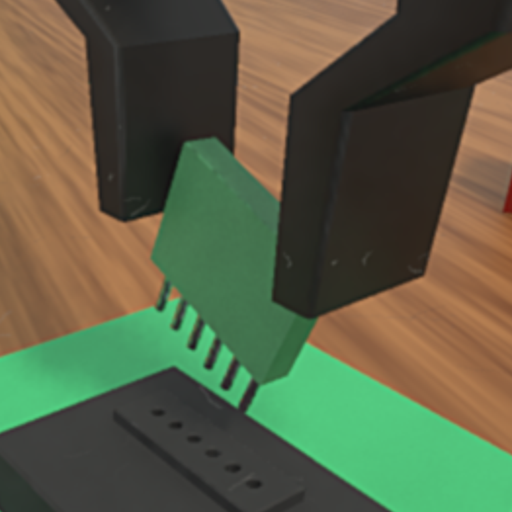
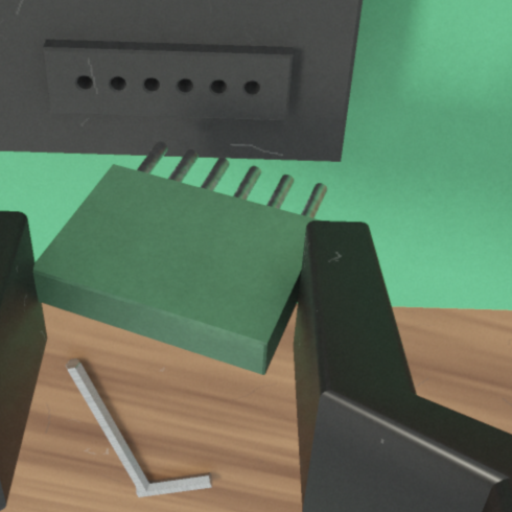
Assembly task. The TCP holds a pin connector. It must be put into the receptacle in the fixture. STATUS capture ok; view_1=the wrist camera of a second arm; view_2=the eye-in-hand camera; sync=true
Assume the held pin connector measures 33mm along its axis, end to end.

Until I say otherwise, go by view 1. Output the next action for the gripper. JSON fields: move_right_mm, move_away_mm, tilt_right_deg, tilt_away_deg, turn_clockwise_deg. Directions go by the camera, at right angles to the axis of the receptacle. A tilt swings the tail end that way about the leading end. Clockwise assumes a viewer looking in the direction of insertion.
{"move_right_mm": 1.0, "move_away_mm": -13.6, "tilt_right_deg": -15, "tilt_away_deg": 14, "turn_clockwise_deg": 0}
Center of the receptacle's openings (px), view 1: [203, 444]
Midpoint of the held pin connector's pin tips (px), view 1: [200, 356]
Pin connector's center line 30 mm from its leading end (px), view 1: [256, 215]
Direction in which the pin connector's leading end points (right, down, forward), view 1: [-0.26, 0.61, 0.75]
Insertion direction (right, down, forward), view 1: [-0.01, 0.81, 0.59]
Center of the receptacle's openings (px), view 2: [168, 86]
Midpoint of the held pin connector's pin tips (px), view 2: [239, 167]
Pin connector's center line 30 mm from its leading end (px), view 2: [153, 307]
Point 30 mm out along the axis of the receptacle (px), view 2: [151, 211]
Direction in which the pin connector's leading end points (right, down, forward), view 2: [0.36, -0.62, 0.69]
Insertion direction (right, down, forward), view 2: [0.02, -0.63, 0.77]
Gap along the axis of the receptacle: 9.3 mm
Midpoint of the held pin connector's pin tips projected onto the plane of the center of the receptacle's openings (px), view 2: [239, 132]
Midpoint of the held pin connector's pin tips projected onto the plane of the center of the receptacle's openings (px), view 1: [198, 400]
